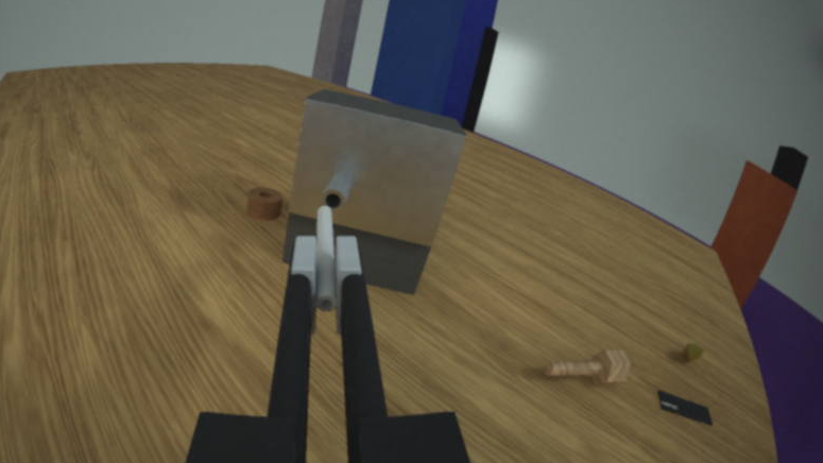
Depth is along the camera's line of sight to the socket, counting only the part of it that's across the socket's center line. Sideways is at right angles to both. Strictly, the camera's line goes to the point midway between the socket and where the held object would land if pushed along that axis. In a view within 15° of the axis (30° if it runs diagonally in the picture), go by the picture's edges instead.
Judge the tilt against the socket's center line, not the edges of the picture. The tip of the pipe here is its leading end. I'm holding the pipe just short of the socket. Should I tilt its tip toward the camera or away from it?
Toward the camera.

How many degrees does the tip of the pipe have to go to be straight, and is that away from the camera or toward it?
6°, toward the camera

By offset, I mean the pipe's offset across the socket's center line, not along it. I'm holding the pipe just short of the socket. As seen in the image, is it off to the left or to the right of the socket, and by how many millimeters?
To the left, 1 mm

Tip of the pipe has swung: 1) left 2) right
1

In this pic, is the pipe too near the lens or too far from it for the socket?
Too near

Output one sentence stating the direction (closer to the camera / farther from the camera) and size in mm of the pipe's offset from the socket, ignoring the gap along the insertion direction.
The pipe is 2 mm closer to the camera.

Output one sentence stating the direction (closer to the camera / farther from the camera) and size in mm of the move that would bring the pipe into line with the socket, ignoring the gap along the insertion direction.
Move it 2 mm farther from the camera.
